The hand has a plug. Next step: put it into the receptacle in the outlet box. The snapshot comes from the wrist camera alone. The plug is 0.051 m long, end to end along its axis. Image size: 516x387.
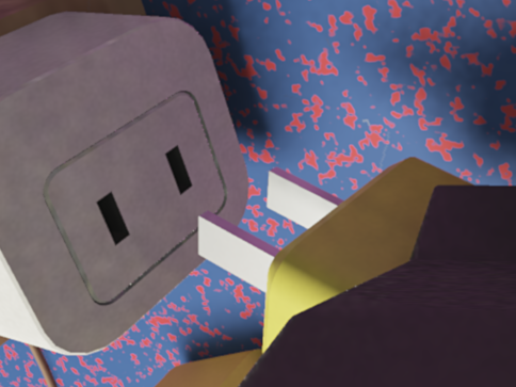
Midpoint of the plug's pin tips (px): [237, 207]
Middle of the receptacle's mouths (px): [147, 193]
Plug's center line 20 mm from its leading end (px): [360, 273]
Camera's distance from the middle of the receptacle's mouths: 12.3 cm
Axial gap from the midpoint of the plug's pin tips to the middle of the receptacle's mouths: 0.0181 m
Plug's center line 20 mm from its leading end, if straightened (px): [364, 229]
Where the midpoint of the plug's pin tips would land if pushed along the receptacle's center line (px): [136, 190]

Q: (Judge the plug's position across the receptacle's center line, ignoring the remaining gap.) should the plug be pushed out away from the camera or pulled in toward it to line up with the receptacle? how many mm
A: pushed out away from the camera, 2.1 mm

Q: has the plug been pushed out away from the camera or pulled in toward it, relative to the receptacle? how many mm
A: pulled in toward the camera, 2.1 mm

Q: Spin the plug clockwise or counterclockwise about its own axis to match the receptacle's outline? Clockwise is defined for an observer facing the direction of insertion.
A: Counterclockwise

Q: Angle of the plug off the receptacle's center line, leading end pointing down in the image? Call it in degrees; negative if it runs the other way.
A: -16

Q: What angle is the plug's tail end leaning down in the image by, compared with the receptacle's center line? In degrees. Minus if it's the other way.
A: 16

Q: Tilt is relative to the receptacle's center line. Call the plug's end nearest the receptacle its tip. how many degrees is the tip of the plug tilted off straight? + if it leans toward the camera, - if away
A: +8°

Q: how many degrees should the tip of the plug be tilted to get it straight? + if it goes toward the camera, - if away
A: -8°
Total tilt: 18 deg
